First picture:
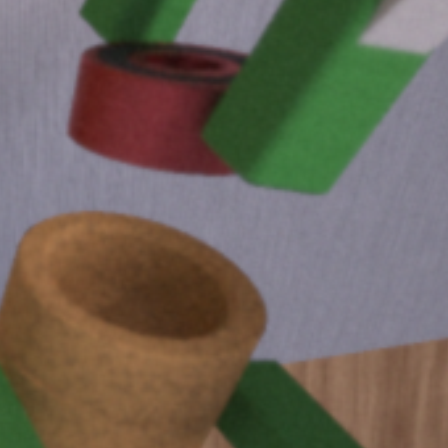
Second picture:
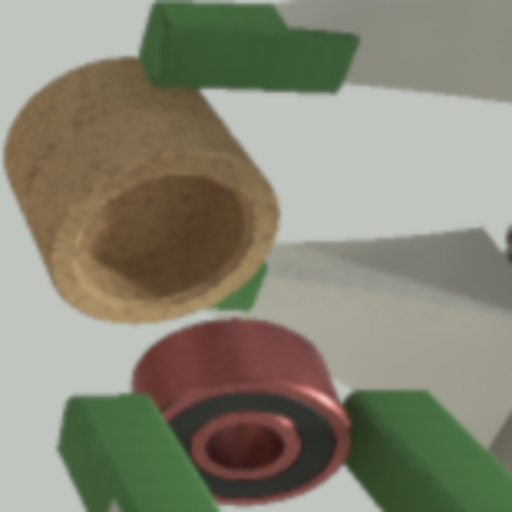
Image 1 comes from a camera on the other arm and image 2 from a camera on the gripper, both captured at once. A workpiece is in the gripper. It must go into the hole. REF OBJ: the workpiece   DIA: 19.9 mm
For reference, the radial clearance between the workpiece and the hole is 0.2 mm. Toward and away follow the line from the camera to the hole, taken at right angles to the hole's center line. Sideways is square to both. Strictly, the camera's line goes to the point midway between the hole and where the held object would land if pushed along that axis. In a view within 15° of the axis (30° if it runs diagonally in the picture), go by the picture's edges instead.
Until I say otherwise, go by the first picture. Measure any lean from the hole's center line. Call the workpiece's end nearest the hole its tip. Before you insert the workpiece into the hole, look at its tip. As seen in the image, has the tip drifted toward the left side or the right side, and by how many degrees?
The right side, 7 degrees
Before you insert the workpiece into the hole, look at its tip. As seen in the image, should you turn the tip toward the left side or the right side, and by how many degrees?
The left side, 7 degrees
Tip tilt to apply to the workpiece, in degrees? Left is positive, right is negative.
+7°
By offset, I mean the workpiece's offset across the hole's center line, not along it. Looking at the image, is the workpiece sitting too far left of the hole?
Yes
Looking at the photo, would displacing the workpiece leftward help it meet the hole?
No
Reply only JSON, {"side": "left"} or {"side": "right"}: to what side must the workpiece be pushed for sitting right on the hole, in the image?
{"side": "right"}
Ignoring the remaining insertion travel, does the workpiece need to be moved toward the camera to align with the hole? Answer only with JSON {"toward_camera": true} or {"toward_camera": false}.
{"toward_camera": false}
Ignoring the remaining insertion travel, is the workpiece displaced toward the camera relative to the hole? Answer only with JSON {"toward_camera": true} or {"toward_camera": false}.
{"toward_camera": true}
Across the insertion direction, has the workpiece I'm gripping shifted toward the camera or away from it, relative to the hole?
It has shifted toward the camera.
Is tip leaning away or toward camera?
toward
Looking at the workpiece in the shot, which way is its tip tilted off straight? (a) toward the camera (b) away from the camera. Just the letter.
a
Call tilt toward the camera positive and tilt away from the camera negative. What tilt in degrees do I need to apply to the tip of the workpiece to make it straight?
-9°
